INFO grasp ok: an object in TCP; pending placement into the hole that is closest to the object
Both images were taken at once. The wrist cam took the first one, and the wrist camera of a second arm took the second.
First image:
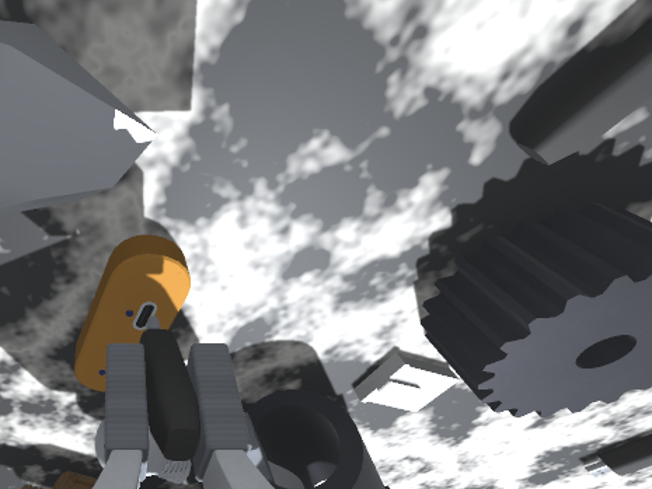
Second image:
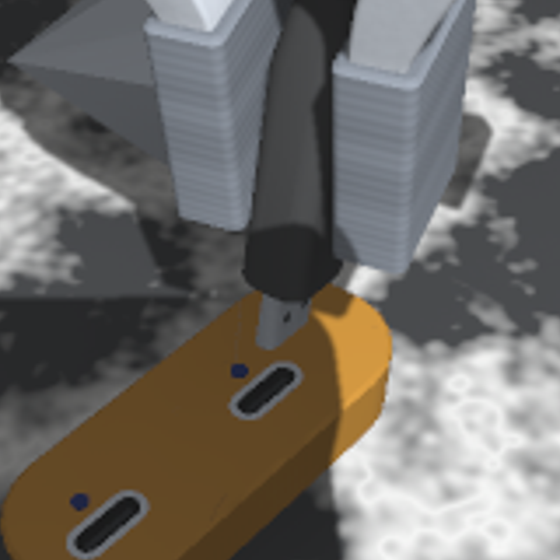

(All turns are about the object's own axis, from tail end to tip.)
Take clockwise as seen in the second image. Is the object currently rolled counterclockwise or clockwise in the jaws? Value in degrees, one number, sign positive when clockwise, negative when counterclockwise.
9
